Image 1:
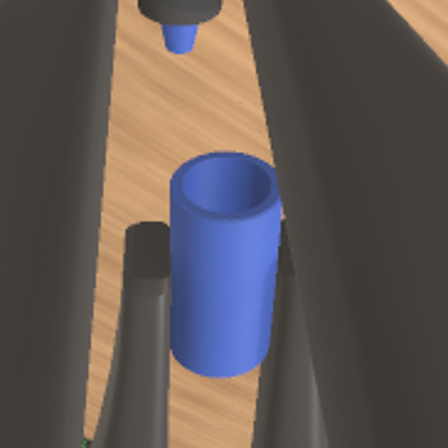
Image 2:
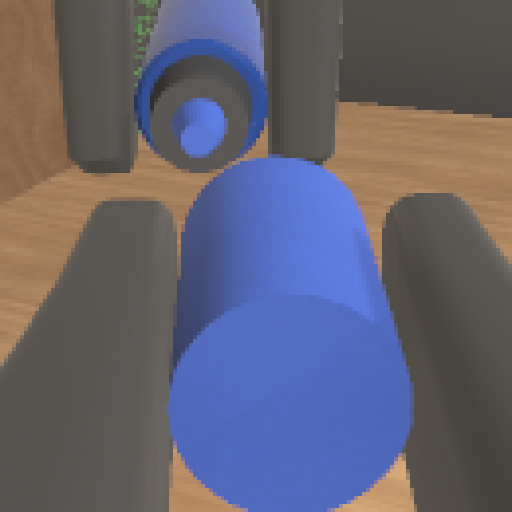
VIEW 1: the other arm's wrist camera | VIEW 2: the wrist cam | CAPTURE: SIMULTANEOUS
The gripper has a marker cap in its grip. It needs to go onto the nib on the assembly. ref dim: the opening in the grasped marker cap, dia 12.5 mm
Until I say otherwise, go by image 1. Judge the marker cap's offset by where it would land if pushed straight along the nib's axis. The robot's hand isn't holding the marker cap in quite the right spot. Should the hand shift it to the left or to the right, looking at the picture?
It should shift it to the left.
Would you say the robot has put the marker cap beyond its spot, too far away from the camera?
Yes
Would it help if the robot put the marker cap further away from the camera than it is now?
No
